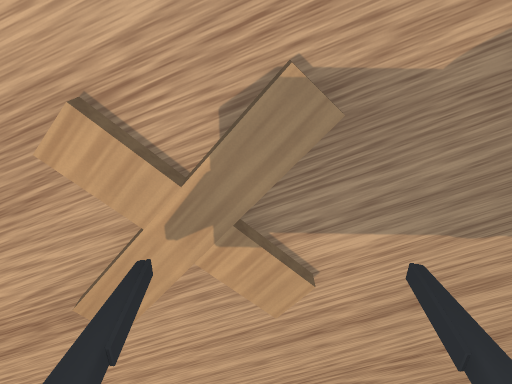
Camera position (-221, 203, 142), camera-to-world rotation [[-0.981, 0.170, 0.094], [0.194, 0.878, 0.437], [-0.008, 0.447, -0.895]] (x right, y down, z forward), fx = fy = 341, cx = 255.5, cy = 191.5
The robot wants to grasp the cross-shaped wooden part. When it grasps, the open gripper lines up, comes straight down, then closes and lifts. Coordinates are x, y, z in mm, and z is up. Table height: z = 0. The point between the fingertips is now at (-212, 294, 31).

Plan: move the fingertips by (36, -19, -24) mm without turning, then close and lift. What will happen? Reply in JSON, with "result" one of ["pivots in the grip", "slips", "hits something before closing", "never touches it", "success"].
{"result": "success"}
